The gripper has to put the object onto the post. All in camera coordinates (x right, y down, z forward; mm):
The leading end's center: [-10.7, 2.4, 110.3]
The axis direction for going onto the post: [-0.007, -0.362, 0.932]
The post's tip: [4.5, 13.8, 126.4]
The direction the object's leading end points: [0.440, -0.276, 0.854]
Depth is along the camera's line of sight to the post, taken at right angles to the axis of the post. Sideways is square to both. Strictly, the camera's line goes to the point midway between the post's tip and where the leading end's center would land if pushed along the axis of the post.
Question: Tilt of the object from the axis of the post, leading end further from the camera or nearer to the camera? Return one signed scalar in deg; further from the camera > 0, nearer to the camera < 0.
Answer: 2
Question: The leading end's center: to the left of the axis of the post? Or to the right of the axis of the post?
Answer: Left
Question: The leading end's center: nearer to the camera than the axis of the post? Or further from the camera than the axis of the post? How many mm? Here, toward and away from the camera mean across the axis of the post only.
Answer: Nearer, 15.7 mm
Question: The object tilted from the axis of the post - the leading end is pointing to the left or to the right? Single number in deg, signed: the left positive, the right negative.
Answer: -27
